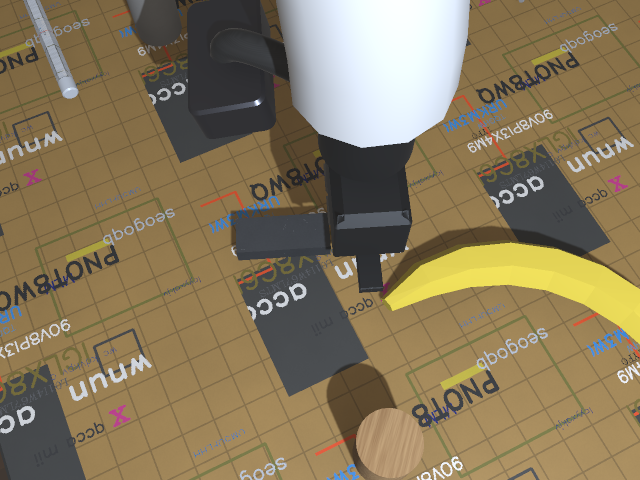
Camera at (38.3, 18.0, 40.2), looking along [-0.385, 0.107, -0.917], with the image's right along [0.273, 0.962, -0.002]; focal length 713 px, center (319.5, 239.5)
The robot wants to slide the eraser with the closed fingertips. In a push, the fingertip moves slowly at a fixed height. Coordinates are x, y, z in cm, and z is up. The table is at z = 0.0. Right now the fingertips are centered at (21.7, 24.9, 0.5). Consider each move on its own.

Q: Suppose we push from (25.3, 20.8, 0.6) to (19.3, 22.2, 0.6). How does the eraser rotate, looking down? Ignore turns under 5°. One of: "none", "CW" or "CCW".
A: CCW

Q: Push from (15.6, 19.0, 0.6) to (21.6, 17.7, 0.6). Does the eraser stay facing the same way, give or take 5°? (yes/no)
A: no

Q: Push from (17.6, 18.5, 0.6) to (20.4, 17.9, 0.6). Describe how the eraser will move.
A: It slides, and turns counterclockwise by about 30° (seen from above).

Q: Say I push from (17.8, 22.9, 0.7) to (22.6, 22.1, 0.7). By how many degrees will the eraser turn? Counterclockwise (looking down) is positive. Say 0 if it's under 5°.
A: -50

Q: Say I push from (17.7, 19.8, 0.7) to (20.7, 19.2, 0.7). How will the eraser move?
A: It slides, and turns counterclockwise by about 35° (seen from above).

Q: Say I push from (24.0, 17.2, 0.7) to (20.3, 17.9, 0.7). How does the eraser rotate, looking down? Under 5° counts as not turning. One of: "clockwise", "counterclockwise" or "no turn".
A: clockwise
